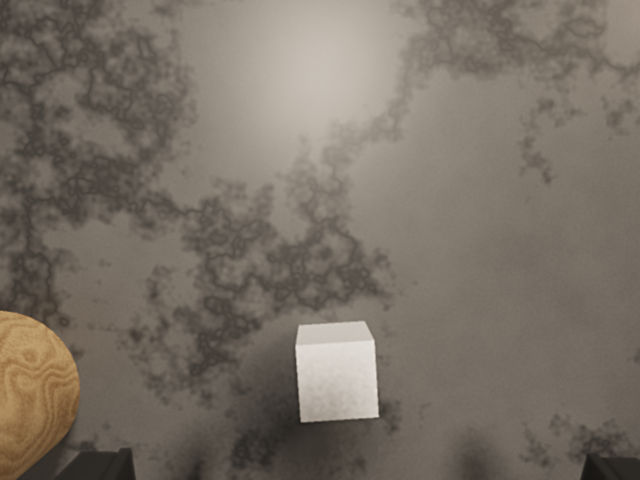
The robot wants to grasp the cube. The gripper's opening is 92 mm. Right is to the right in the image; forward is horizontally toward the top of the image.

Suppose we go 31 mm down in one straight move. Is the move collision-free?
Yes
